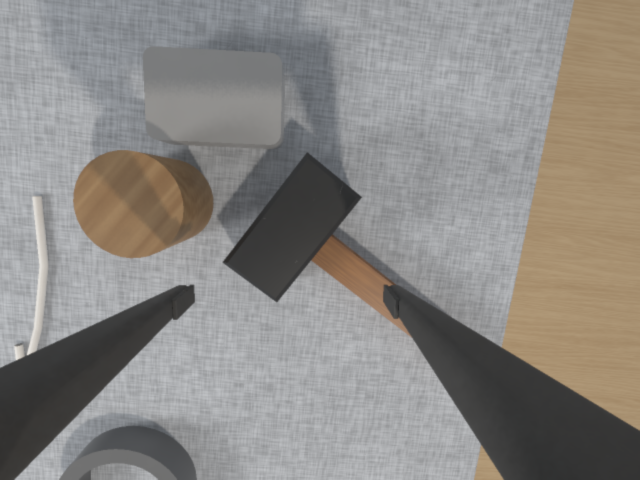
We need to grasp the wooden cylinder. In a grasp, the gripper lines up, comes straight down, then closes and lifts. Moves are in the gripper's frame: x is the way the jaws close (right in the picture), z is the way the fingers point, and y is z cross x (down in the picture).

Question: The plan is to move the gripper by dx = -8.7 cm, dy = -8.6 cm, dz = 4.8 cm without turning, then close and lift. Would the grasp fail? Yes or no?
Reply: Yes
